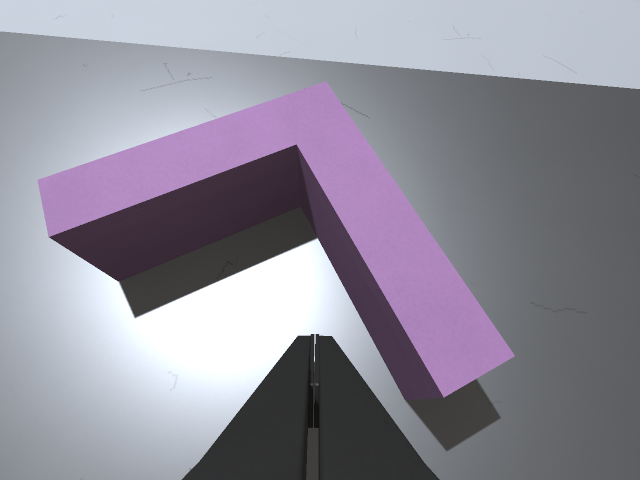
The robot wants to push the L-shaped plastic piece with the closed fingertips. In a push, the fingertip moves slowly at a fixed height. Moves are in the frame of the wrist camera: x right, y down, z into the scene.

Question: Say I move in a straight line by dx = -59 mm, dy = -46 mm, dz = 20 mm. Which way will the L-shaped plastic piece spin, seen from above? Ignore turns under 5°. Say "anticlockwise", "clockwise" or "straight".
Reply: clockwise
